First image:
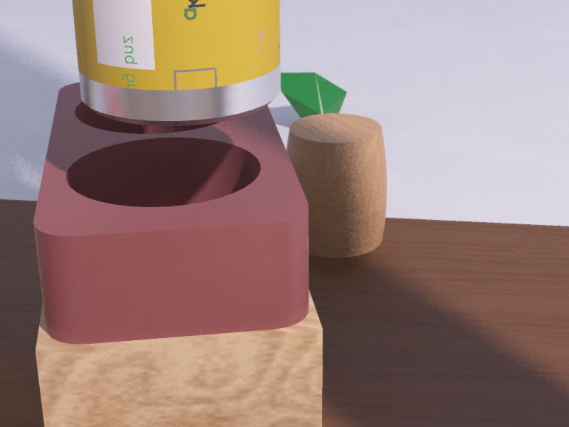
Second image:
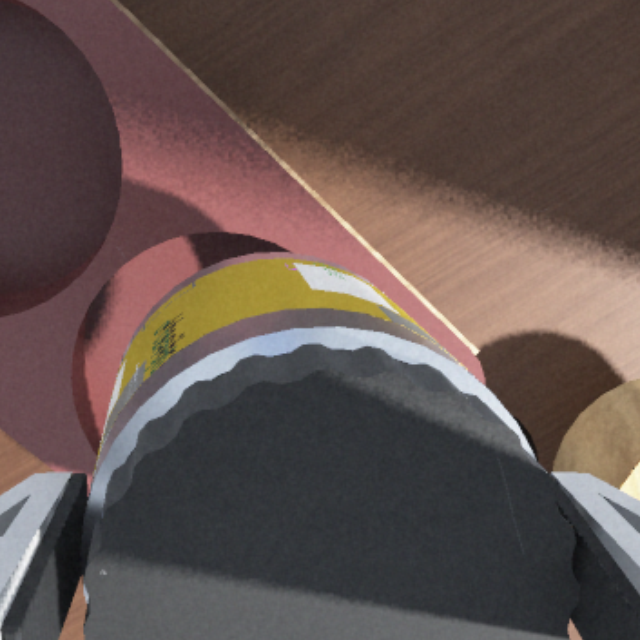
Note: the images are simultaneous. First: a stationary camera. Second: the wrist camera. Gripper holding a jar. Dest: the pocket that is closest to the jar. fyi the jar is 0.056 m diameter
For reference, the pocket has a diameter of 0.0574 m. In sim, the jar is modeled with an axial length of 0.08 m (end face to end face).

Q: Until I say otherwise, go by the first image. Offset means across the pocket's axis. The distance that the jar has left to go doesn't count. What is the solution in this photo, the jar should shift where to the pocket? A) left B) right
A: A
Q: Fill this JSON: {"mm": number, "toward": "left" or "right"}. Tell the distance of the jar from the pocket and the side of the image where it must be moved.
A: {"mm": 6.2, "toward": "left"}
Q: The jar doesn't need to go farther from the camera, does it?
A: Yes, it does.
